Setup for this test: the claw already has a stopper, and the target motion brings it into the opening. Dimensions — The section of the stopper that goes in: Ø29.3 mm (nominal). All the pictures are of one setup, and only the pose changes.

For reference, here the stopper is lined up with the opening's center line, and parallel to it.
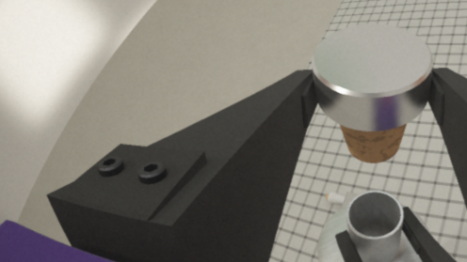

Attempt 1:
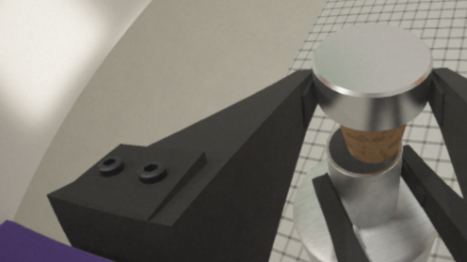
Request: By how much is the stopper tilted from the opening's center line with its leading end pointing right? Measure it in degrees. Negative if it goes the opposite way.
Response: 0
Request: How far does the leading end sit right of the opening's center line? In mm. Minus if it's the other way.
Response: 4.1
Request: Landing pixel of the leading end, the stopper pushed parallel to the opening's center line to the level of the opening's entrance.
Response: (373, 142)

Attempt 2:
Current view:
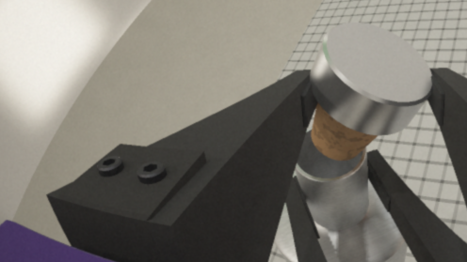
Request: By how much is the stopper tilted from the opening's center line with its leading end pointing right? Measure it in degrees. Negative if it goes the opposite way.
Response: -23
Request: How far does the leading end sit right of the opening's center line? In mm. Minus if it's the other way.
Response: 4.2
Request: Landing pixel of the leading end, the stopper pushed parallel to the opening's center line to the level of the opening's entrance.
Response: (337, 146)

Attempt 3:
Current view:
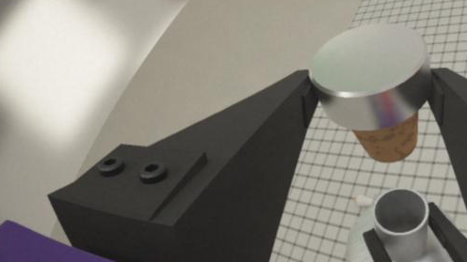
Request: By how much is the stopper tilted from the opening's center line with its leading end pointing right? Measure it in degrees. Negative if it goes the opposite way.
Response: 7
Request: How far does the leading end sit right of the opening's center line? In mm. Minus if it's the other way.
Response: -1.3
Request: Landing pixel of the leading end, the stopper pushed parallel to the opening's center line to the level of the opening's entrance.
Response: (398, 216)

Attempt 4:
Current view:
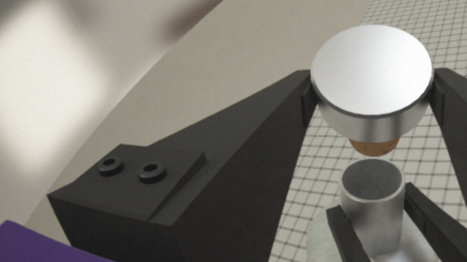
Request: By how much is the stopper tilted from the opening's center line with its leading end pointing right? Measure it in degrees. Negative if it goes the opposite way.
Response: 1
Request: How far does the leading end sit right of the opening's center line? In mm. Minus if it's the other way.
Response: 1.4
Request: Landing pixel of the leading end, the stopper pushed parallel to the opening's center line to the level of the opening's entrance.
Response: (374, 181)

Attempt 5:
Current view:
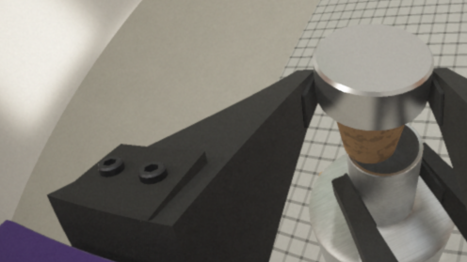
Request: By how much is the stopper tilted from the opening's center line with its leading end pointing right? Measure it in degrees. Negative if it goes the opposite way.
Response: -3
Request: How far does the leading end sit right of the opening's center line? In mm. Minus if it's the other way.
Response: -6.2
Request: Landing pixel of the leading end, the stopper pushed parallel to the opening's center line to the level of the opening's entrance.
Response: (369, 143)

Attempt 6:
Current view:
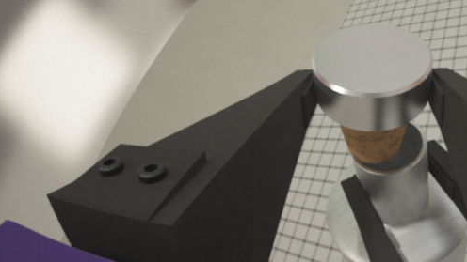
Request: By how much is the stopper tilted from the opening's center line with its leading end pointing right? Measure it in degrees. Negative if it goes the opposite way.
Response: -7
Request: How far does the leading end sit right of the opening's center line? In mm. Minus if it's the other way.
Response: -5.9
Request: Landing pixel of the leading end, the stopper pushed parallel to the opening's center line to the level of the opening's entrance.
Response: (374, 144)

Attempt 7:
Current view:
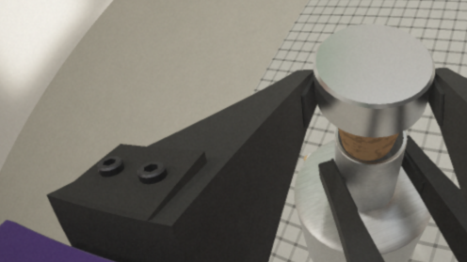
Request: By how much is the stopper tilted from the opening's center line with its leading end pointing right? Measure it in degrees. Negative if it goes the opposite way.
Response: 0
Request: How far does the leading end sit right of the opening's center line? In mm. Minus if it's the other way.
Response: -1.3
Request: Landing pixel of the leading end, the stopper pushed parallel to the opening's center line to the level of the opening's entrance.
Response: (367, 144)
